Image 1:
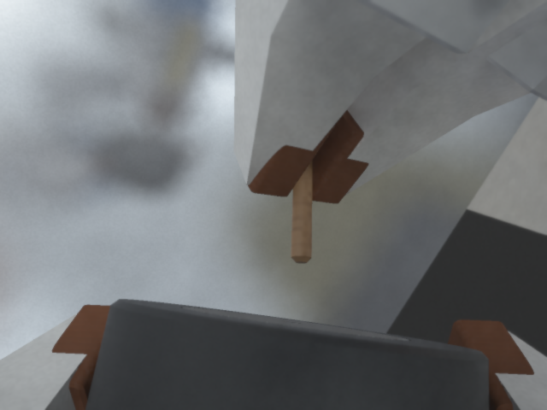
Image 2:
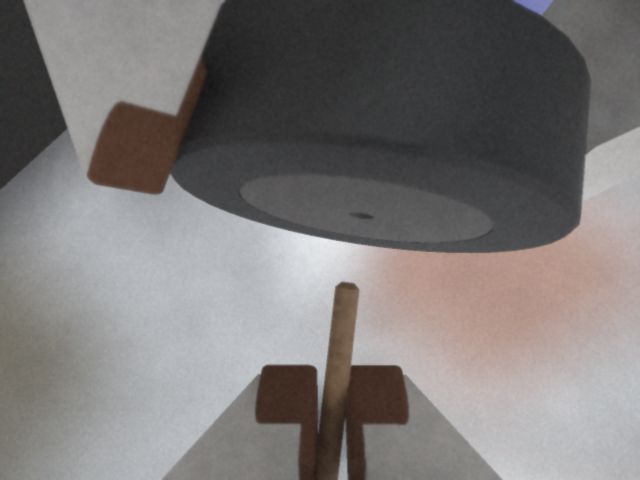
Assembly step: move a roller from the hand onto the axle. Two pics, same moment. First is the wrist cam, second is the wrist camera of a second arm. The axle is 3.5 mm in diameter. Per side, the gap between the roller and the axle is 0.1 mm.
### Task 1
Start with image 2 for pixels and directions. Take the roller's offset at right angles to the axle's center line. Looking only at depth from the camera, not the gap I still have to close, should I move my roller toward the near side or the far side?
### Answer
Toward the near side.
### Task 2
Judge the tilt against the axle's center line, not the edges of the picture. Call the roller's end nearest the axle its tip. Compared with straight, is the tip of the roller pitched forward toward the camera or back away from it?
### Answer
The tip is pitched forward toward the camera.
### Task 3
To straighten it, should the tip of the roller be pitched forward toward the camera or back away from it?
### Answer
The tip should be pitched back away from the camera.
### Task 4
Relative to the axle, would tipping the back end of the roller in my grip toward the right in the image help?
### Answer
No
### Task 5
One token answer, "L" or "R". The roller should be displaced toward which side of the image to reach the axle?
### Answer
L
